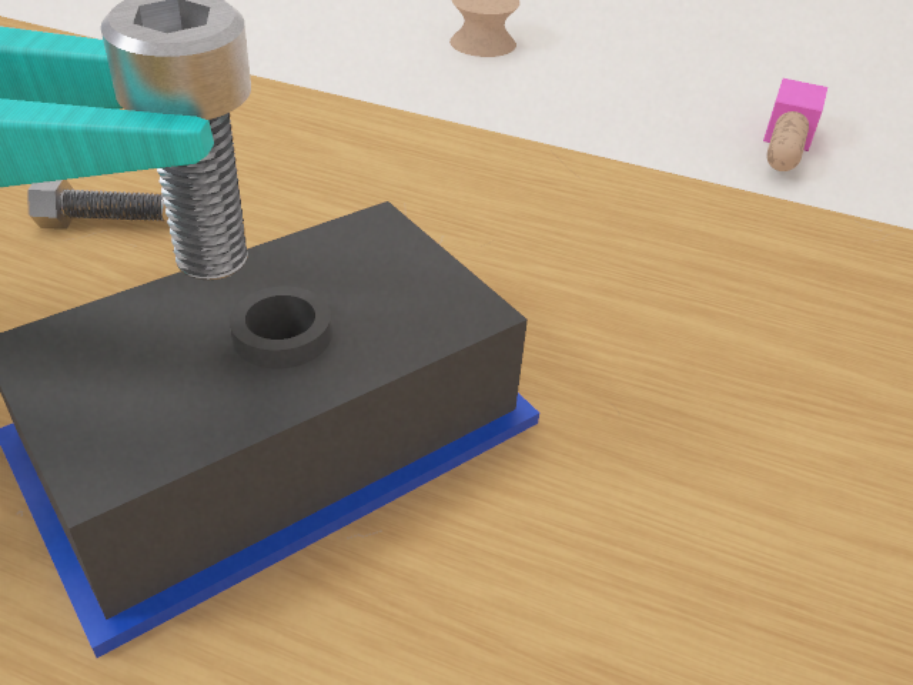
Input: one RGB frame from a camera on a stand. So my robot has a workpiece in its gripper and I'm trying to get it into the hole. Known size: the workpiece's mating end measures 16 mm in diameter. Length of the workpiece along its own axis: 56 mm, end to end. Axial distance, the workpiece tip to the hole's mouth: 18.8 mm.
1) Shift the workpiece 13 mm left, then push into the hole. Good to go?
No. That move goes the wrong way. Swing the workpiece's rear end 3 degrees farther from the camera, pivoting on its tip. Shift the workpiece 13 mm right. Then guide it straight in.
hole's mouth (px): (280,316)
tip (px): (212,259)
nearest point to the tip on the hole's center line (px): (273,252)
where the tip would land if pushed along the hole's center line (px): (223,323)
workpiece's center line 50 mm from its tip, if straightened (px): (174,38)
